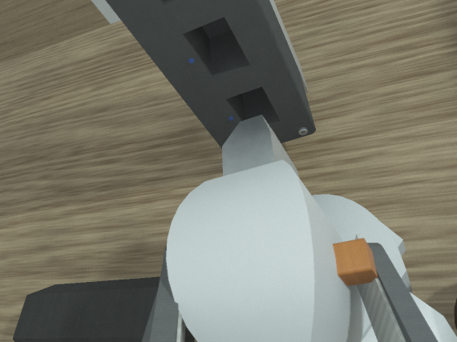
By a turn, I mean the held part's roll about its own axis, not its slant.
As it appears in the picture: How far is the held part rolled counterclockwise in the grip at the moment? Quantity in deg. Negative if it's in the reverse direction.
27.1
